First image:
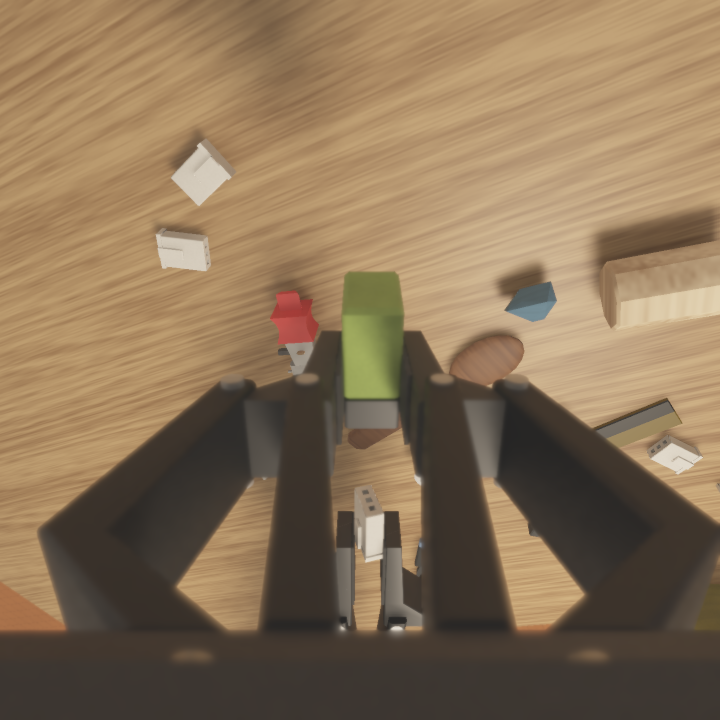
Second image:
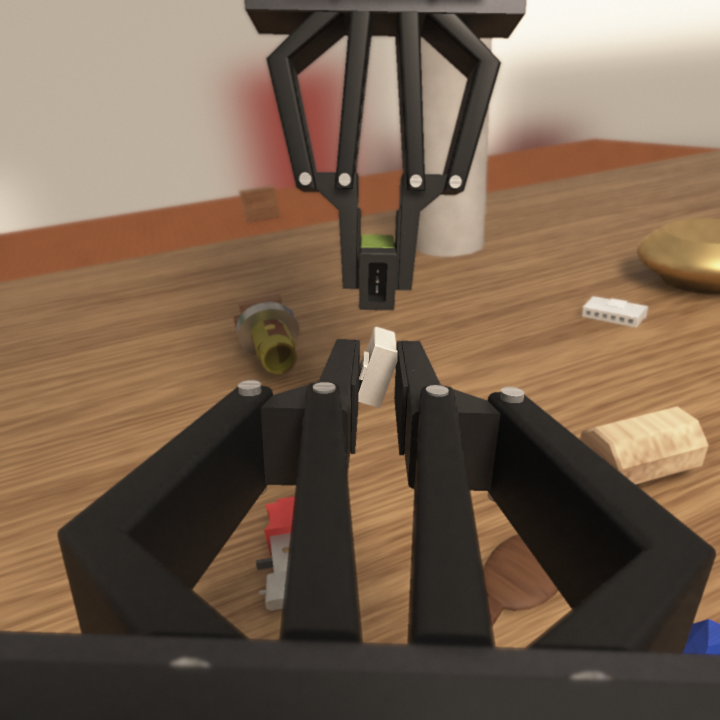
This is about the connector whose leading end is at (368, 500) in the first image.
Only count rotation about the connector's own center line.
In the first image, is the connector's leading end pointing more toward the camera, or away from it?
Toward
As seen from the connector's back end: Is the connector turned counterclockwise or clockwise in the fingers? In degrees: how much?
Clockwise, 17°
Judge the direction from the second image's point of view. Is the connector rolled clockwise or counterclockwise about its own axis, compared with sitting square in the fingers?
Clockwise
